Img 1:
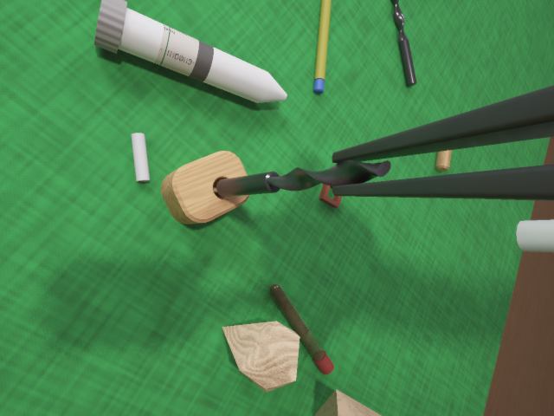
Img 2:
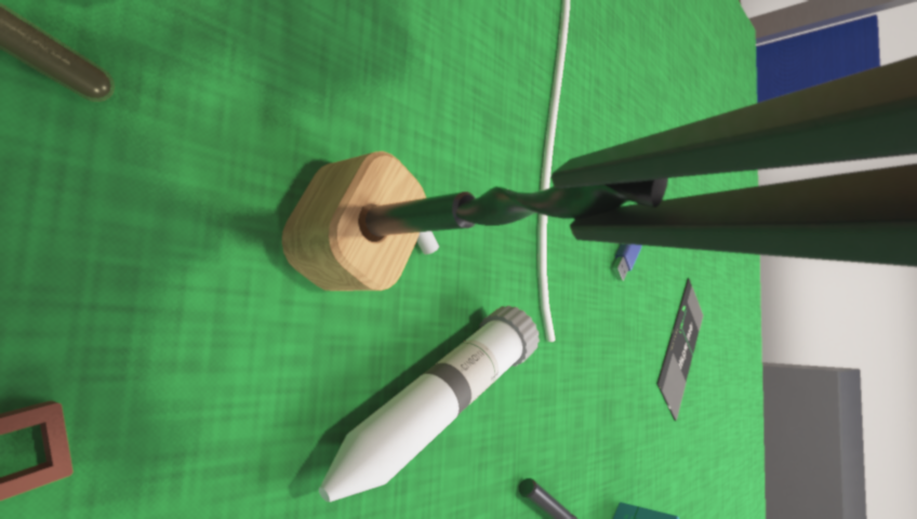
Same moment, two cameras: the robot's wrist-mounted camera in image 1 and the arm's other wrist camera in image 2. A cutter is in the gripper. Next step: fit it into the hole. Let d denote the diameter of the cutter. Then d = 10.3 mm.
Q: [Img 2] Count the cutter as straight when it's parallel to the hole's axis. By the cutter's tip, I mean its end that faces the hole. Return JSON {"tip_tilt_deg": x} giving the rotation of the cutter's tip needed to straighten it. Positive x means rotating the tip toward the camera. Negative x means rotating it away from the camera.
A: {"tip_tilt_deg": 9}
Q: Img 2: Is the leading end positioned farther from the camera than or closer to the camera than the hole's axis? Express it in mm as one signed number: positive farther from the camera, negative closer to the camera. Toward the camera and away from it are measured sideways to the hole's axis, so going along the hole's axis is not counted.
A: 0.6
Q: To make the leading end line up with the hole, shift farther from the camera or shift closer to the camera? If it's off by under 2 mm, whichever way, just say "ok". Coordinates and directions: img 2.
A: ok
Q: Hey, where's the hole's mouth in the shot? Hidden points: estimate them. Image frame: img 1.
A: (223,188)
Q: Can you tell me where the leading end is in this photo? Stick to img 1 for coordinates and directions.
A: (223,188)
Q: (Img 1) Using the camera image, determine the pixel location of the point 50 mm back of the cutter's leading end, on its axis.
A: (280,181)
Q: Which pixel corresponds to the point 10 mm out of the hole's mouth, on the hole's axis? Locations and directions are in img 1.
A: (230,185)
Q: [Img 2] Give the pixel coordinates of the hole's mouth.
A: (374,222)
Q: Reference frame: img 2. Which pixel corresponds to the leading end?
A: (377,221)
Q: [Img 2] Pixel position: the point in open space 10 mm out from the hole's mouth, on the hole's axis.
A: (394,220)
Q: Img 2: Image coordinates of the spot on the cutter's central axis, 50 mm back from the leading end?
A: (478,208)
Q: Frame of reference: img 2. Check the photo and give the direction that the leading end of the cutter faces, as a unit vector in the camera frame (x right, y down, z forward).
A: [-0.65, 0.02, 0.76]
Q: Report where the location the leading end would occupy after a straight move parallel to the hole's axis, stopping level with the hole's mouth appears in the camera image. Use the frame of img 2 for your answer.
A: (375,221)
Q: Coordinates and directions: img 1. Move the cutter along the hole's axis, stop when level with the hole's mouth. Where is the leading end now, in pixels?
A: (222,188)
